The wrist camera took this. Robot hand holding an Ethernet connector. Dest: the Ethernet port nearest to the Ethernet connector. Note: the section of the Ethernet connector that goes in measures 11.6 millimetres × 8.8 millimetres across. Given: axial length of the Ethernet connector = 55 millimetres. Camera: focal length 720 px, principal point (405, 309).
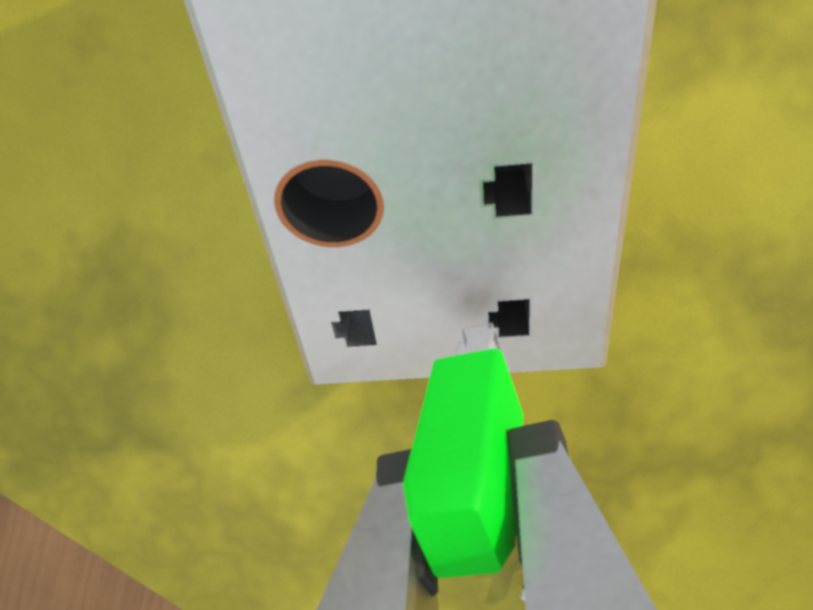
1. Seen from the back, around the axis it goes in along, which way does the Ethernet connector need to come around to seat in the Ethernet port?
Clockwise

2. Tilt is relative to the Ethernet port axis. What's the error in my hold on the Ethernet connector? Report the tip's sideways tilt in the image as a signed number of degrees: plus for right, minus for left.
7°

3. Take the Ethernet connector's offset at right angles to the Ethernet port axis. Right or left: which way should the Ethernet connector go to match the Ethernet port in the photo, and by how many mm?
Right, 7 mm

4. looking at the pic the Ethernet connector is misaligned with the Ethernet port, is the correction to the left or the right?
to the right

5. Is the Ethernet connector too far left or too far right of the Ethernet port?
left

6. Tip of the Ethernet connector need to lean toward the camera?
Yes

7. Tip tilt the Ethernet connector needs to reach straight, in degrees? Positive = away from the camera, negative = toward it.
-16°
